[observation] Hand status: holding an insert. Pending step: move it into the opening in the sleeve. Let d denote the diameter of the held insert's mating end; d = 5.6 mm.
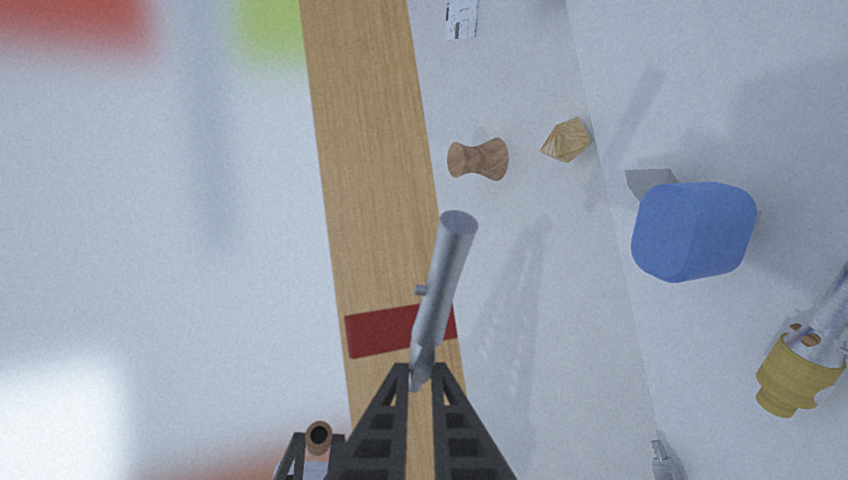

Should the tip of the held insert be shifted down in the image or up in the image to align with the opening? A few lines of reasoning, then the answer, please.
Tip at (413, 386), opening at (318, 434)
Gap along the axis ≈ 16.0 mm
Pushed straight in, it lands at (405, 395)
Its miss has a component of 42.1 px up in the image
Scale that way ≈ 2.97 px/mm
Offset = 42.1 / 2.97 = 14.2 mm
So: Down
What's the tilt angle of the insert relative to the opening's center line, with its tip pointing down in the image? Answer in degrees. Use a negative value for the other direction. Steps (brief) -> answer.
Tip at (413, 386)
50 mm back along its center line: (442, 282)
If it were straight, that would be at (450, 340)
The difference has a component of 62.4 px up in the image
At about 3.62 px/mm, that's 62.4 / 3.62 = 17.2 mm
Its back end leans asin(17.2 / 50) = 20° that way, so its tip points down in the image
So: 20
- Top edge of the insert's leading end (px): (412, 378)
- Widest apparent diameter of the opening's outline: 19 px
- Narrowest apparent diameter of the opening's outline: 17 px
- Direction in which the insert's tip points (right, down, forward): [-0.17, 0.77, 0.62]
